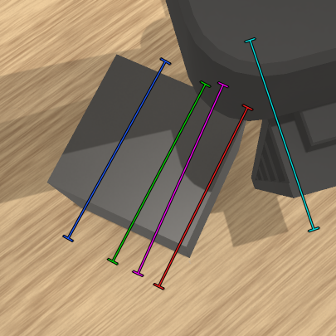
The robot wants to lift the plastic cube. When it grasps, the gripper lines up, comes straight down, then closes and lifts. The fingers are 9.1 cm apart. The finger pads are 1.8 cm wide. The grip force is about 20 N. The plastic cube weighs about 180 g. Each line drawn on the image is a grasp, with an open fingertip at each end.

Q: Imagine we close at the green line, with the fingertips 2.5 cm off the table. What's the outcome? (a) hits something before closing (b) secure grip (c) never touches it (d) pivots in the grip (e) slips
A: b
